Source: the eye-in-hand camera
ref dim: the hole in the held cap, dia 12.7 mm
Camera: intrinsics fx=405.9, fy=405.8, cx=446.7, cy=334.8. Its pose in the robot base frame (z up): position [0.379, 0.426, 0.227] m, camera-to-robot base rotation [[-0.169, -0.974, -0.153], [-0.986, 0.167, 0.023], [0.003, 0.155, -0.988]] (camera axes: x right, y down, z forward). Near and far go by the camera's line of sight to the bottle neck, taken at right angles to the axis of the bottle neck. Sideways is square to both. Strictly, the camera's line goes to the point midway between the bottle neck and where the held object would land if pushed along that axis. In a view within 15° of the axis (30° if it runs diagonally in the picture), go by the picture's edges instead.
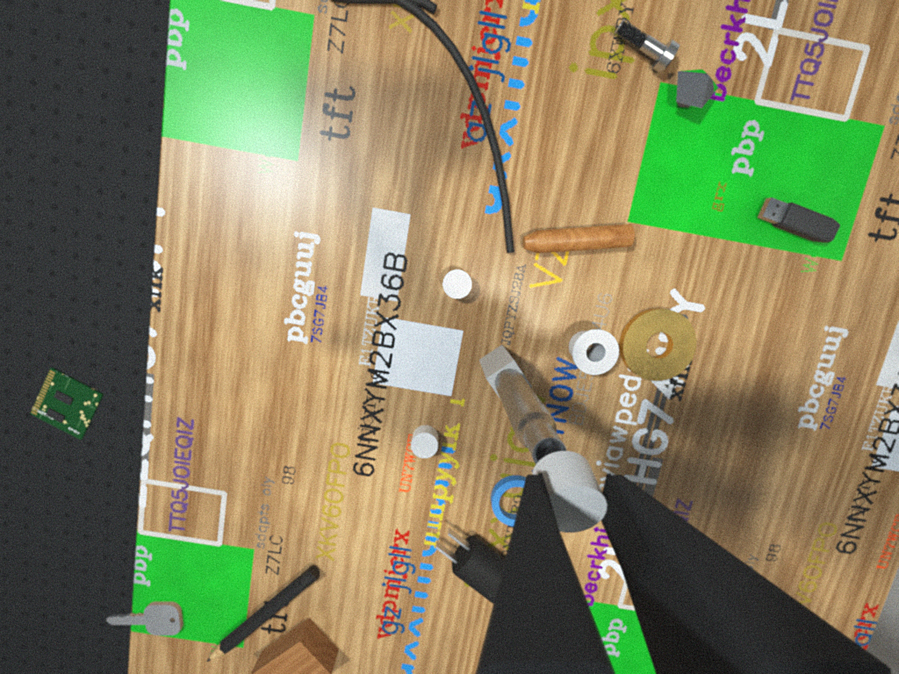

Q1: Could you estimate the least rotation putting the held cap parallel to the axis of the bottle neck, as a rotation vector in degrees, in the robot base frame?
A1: [3, 16, 0]
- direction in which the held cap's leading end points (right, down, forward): [0.00, -0.42, 0.91]
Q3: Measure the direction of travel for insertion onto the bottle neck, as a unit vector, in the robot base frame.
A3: [0.00, 0.00, -1.00]
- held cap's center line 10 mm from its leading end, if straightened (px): [571, 490]
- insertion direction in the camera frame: [0.00, -0.15, 0.99]
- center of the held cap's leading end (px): [561, 473]
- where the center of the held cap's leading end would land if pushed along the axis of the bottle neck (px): [549, 453]
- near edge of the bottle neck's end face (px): [541, 440]
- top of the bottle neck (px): [549, 454]
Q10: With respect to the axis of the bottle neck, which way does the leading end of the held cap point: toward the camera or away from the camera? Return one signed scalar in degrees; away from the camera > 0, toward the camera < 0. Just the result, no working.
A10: -14
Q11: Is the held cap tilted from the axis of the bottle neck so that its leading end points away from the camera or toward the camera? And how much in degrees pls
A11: toward, 14°
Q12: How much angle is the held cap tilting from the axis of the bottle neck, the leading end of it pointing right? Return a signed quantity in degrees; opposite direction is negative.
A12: 8
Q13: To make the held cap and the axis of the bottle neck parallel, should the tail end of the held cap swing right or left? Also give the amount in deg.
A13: right, 8°
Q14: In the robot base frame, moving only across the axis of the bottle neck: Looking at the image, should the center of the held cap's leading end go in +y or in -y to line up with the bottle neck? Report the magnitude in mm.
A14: 0.0 mm
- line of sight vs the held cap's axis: 46°
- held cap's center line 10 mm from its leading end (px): [570, 499]
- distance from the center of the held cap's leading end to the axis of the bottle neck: 0.3 mm
